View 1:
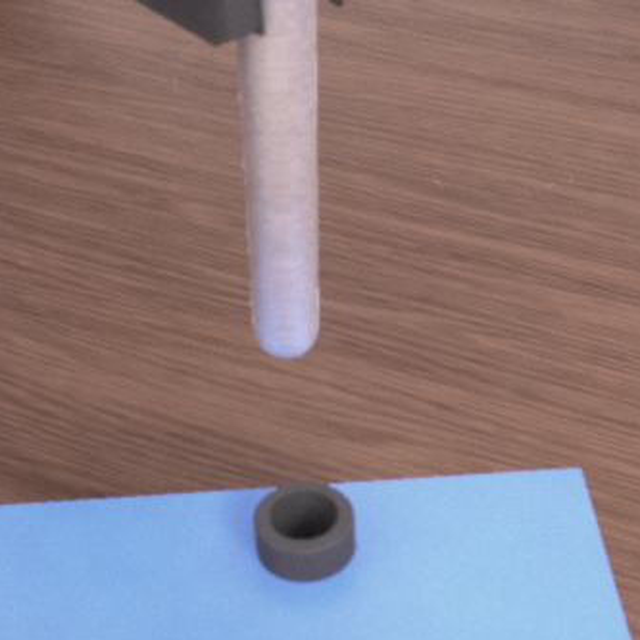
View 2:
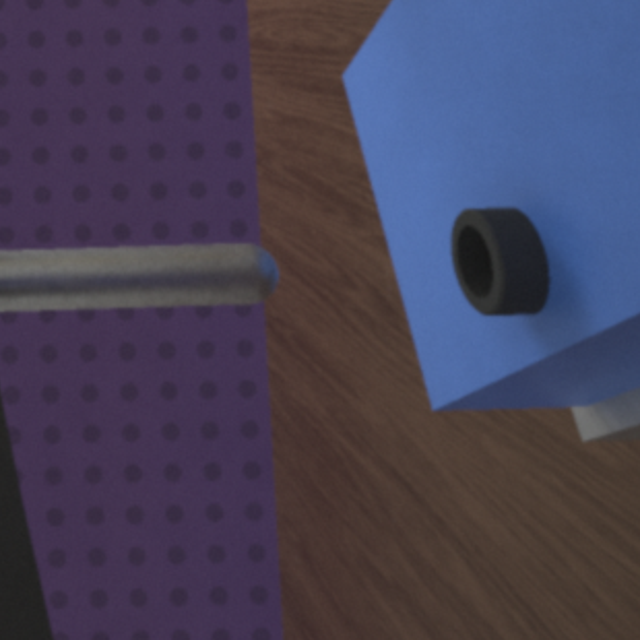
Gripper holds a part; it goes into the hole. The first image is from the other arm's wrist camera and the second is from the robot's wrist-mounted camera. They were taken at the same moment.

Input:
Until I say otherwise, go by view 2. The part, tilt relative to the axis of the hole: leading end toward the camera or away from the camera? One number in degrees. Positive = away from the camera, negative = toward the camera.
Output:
-2

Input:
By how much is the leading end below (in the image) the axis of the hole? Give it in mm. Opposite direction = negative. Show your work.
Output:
Leading end at (276, 272), hole at (474, 261)
Gap along the axis ≈ 29.3 mm
Pushed straight in, it lands at (478, 266)
Its miss has a component of 5.1 px down in the image
Scale that way ≈ 7.28 px/mm
Offset = 5.1 / 7.28 = 0.7 mm
=> 0.7
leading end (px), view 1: (286, 351)
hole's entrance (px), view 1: (303, 514)
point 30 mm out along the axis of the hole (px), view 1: (290, 350)
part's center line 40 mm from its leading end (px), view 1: (276, 52)
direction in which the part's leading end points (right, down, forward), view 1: [-0.03, 0.70, 0.71]
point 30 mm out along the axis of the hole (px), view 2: (270, 267)
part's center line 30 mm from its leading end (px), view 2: (71, 278)
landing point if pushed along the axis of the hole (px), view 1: (299, 510)

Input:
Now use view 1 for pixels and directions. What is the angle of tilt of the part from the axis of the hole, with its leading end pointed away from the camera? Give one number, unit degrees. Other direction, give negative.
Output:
1
